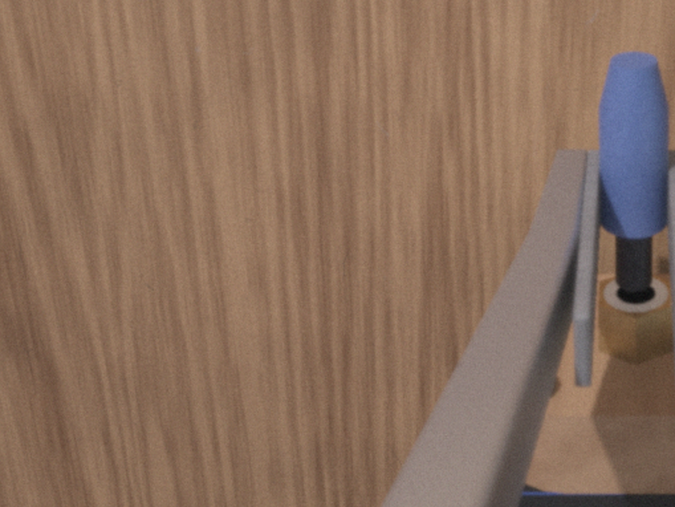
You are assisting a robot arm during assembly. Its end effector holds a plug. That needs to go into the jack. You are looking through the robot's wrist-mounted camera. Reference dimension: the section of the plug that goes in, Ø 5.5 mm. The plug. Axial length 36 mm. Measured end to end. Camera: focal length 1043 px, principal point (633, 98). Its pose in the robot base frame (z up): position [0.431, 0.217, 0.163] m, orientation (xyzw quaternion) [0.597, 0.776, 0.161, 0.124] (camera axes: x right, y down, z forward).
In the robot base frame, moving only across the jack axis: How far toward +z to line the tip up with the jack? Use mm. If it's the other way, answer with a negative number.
-2.4
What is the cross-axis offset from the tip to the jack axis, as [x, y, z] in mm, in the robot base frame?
[-0.1, 0.3, -2.4]
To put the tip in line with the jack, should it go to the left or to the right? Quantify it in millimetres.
Right, 0.3 mm
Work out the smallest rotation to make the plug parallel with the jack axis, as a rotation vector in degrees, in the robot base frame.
[0, 0, 0]
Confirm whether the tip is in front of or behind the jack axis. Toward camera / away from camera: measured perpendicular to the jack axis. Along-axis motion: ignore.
In front
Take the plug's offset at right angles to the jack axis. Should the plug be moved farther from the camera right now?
Yes
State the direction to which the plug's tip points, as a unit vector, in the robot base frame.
[0.97, 0.26, 0.00]
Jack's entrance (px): (635, 293)
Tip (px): (633, 285)
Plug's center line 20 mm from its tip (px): (633, 165)
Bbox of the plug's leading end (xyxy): [621, 278, 646, 292]
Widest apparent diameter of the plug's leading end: 26 px
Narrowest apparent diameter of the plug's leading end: 14 px
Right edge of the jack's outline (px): (655, 293)
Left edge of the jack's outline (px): (616, 293)
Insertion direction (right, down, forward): [0.00, 0.92, 0.40]
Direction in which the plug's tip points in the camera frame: [0.00, 0.92, 0.40]
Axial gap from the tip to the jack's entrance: 3.0 mm
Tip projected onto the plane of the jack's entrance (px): (633, 302)
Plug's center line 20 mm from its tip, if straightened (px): (633, 165)
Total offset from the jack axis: 2.4 mm
